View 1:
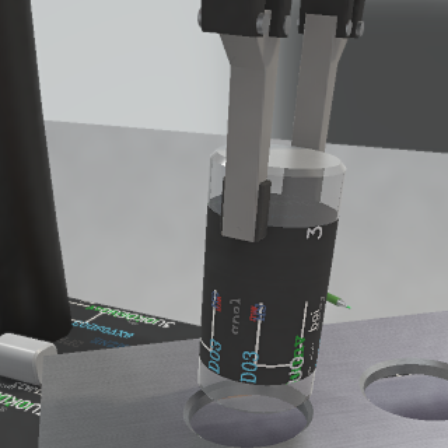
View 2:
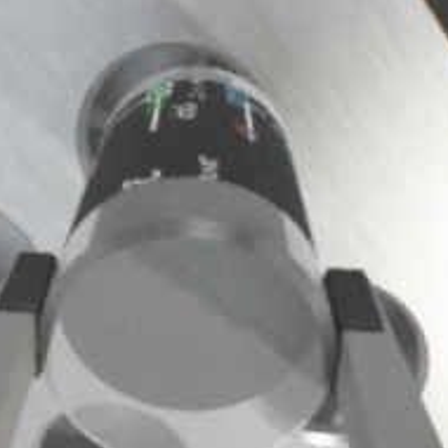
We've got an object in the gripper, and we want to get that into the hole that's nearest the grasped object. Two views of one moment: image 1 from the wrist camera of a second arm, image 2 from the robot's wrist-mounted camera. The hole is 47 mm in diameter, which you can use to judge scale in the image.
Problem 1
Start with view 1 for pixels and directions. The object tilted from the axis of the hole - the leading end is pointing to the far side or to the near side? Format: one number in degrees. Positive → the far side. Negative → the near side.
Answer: -1
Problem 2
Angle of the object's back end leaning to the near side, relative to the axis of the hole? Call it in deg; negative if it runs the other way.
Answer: -1
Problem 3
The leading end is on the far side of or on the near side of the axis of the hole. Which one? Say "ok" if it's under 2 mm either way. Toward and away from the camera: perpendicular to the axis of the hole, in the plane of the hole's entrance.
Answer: Far side
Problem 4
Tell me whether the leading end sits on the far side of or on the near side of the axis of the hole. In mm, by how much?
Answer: 5.1 mm to the far side
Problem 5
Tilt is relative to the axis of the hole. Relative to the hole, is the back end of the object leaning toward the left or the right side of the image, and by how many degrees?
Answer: Toward the right side, 6 degrees
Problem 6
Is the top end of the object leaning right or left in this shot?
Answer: Right.
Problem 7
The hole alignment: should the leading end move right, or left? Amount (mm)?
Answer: 2.7 mm left
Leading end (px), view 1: [254, 386]
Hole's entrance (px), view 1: [248, 410]
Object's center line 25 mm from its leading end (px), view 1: [260, 328]
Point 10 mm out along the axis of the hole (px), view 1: [247, 387]
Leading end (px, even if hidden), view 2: [194, 154]
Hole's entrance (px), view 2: [174, 142]
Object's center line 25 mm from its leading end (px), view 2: [192, 195]
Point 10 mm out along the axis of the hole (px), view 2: [170, 153]
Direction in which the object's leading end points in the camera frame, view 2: [0.07, -0.38, 0.92]
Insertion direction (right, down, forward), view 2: [0.13, -0.30, 0.94]
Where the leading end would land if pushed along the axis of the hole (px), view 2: [197, 145]
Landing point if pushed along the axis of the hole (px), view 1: [254, 403]
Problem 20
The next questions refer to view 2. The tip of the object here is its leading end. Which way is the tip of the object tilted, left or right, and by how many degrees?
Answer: Left, 5 degrees
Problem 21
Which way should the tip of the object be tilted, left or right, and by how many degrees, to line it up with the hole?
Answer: Right, 5 degrees
